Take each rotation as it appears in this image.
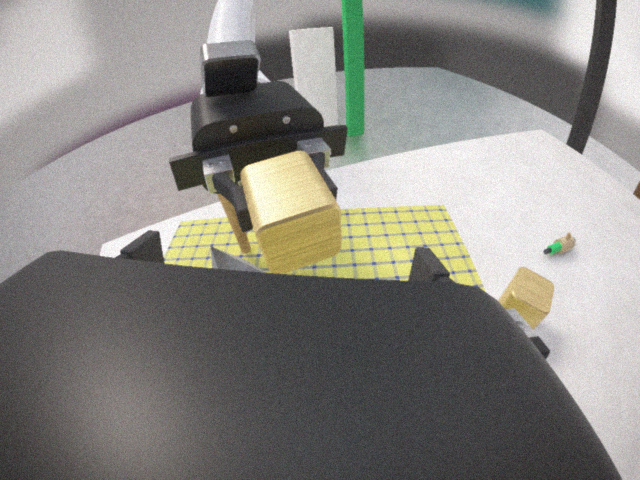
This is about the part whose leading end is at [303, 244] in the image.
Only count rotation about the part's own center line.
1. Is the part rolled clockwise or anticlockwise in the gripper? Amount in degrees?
8 degrees anticlockwise
